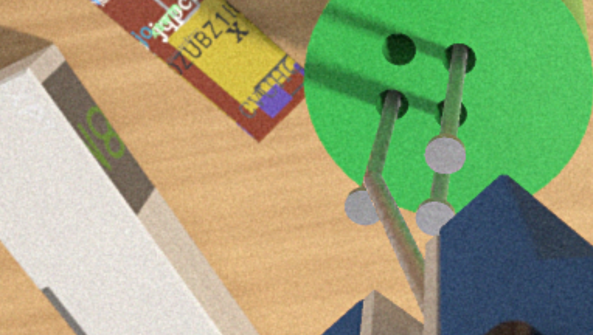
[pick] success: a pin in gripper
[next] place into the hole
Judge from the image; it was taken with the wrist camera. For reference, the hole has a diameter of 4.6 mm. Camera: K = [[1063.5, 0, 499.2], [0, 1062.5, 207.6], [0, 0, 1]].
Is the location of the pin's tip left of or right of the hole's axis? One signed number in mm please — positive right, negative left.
0.4

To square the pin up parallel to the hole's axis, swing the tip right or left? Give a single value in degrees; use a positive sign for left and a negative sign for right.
-14

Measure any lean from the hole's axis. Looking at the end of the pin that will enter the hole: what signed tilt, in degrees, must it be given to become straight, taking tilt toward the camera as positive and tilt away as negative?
11°

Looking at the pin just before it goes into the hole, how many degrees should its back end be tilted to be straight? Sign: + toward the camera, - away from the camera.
-11°

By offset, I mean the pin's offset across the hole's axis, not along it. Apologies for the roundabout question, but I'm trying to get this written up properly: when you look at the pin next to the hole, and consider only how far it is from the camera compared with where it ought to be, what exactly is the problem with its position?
It's too close to the camera

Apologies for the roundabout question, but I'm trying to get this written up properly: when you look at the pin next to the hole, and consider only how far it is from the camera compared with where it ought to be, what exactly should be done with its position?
Move it farther from the camera
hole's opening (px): (398, 49)
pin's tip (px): (368, 170)
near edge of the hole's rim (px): (403, 33)
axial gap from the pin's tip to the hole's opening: 37.1 mm
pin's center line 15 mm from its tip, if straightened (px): (347, 245)
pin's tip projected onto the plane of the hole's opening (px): (403, 44)
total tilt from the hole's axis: 18 degrees
